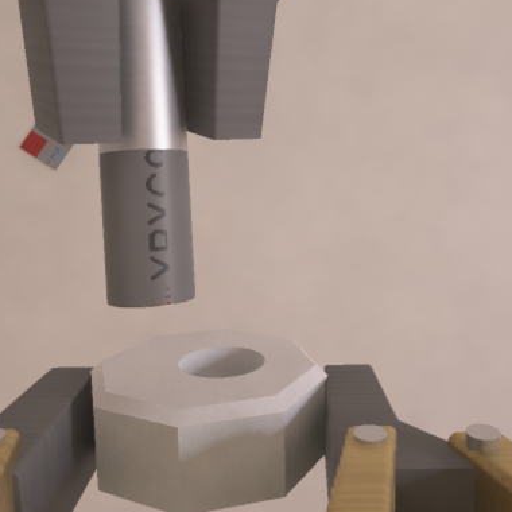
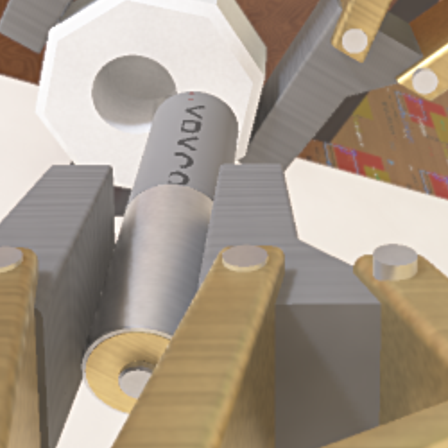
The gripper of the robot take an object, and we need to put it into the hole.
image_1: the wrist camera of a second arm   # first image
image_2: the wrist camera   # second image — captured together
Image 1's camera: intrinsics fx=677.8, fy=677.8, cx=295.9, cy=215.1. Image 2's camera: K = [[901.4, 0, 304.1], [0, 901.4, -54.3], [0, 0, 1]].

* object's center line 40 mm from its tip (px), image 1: (138, 58)
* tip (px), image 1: (152, 301)
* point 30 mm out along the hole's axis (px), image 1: (217, 192)
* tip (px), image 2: (196, 126)

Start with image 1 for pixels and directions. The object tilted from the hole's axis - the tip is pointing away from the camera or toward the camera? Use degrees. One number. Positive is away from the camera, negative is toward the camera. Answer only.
-8

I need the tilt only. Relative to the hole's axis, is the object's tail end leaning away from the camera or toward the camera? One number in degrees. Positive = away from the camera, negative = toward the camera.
8
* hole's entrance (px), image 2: (134, 94)
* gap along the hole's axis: 13 mm
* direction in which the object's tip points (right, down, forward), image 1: [0.05, 1.00, 0.02]

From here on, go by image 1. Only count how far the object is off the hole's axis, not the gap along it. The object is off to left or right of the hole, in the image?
Left

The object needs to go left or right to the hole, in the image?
Right
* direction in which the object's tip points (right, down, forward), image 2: [0.01, -0.39, 0.92]

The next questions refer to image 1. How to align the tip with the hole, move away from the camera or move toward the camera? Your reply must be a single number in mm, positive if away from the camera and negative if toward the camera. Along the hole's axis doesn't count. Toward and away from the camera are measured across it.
5
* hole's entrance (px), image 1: (221, 361)
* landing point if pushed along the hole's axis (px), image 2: (203, 94)
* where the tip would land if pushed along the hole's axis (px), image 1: (155, 375)
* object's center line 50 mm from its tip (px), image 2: (141, 375)

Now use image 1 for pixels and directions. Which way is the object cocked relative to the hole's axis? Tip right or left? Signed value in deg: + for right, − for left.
1
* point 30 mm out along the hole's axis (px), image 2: (101, 180)
